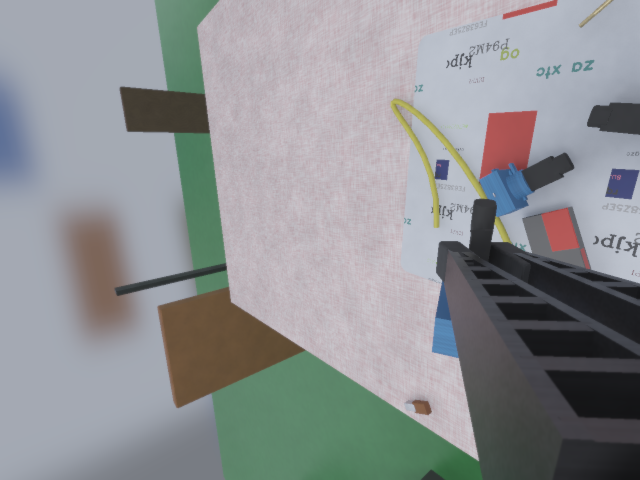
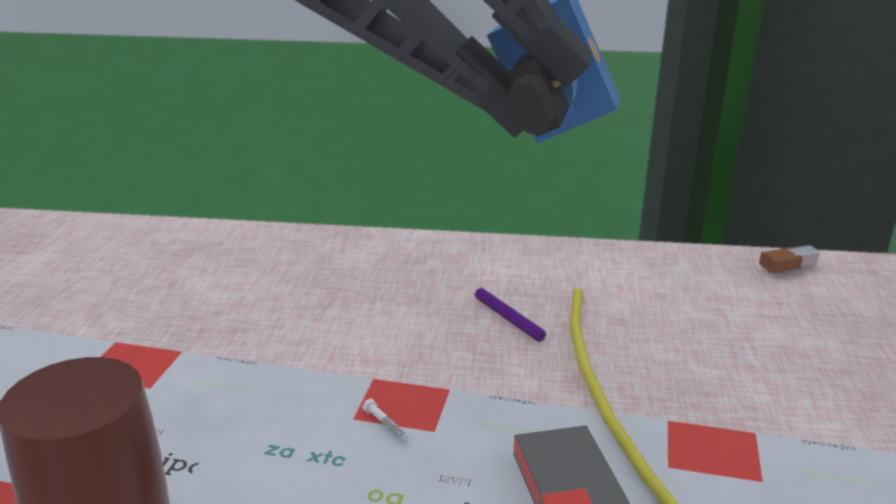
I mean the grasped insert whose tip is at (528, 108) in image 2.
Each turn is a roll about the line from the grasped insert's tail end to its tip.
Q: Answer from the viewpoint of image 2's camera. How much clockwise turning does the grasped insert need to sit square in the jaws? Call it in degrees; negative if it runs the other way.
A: -21
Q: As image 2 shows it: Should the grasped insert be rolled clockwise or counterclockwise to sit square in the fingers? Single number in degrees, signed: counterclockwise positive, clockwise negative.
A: +21
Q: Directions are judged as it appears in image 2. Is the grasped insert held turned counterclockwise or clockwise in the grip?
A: Clockwise
